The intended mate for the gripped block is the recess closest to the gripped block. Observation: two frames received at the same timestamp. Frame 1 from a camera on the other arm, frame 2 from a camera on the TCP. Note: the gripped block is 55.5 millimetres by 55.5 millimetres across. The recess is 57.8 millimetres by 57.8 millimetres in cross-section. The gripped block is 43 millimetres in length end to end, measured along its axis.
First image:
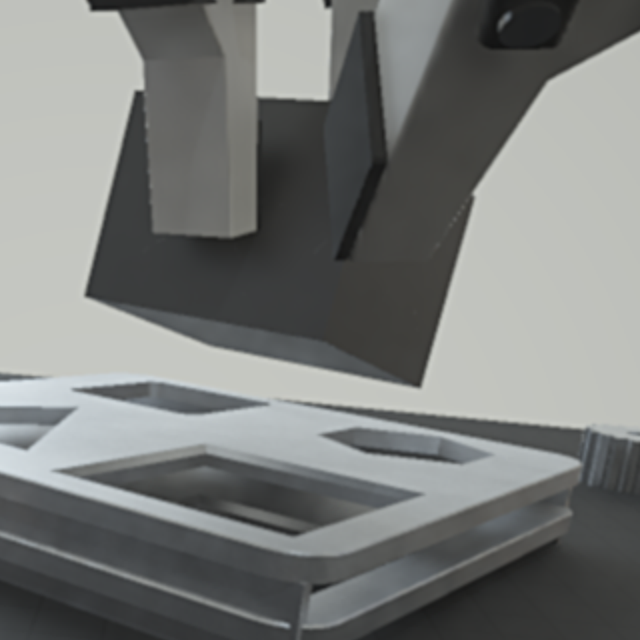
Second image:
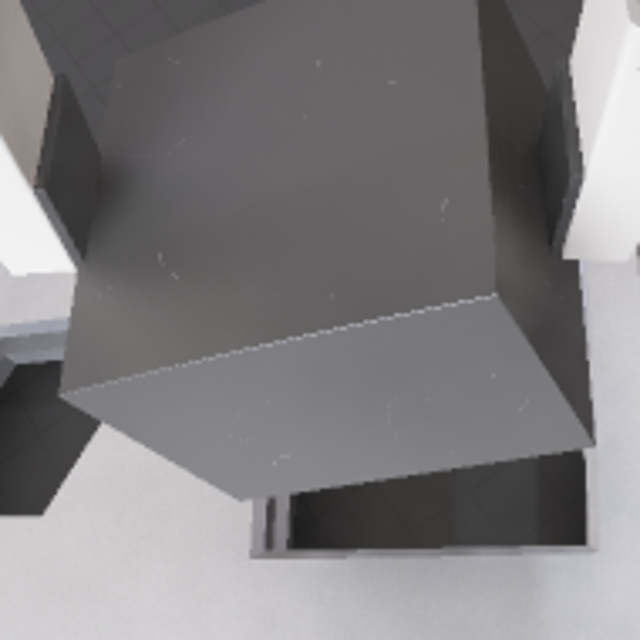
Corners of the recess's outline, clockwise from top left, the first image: (61, 471), (207, 445), (415, 493), (289, 533)
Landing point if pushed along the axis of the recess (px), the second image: (434, 386)

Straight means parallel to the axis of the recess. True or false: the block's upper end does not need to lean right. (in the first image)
true

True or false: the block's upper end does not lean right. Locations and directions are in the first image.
false
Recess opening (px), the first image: (242, 482)
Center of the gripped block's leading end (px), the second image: (404, 307)
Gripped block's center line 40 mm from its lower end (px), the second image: (277, 161)
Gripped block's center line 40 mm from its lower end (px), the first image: (306, 159)
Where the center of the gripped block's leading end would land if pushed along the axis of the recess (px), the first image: (240, 484)
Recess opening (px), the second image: (423, 391)
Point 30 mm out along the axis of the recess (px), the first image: (258, 349)
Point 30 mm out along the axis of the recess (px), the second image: (393, 316)

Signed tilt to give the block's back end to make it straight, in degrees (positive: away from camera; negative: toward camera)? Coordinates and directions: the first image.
-11°

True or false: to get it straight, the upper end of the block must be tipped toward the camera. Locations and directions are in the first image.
True

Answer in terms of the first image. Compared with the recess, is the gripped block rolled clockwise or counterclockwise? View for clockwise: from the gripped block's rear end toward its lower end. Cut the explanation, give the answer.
Counterclockwise
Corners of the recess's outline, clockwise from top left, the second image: (281, 265), (575, 246), (588, 541), (260, 548)
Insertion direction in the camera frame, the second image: [0.19, 0.29, 0.94]
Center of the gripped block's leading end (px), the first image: (257, 344)

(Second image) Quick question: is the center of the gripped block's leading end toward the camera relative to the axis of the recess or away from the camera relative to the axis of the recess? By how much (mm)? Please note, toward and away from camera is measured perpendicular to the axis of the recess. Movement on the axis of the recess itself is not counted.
0.0 mm
